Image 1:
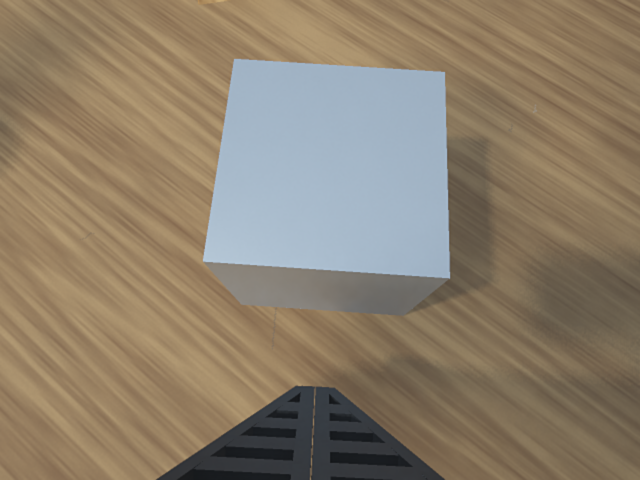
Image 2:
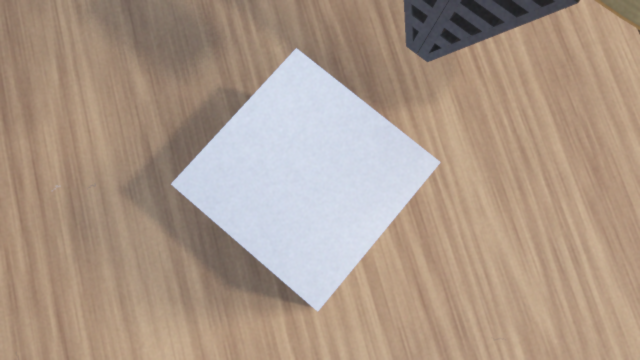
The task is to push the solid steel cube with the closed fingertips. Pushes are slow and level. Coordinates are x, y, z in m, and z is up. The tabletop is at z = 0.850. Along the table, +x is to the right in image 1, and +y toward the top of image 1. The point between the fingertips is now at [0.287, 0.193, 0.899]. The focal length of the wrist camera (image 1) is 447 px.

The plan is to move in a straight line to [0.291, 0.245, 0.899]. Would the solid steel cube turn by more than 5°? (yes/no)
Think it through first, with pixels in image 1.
The push goes from [313, 417] to [326, 212].
In image 1, it goes mostly up.
The center of mass is at [329, 203]. Projected to the push's height, it's at [331, 177].
The push's line passes through the center of mass.
Pushing up, through the center of mass, slides it with almost no turn.
Answer: no
